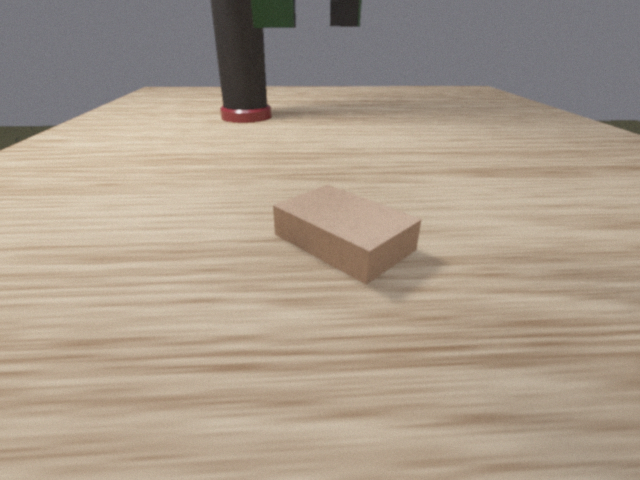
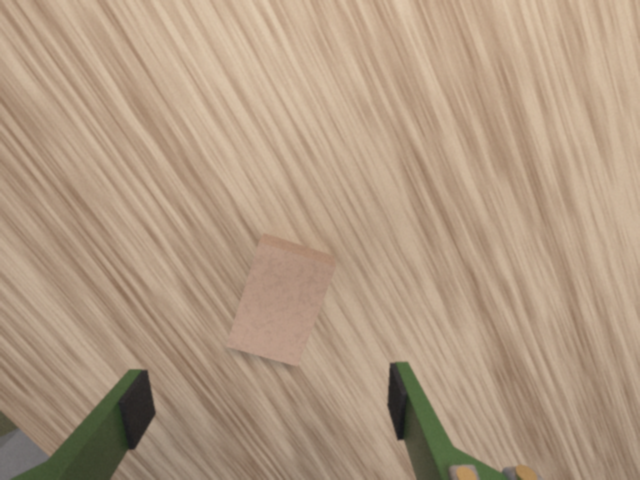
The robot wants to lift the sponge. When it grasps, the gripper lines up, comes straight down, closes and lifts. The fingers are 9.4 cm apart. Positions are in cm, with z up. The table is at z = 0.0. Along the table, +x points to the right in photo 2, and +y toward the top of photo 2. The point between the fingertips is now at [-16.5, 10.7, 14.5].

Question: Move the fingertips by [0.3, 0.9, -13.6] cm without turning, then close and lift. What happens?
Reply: It's held firmly, and lifts cleanly.
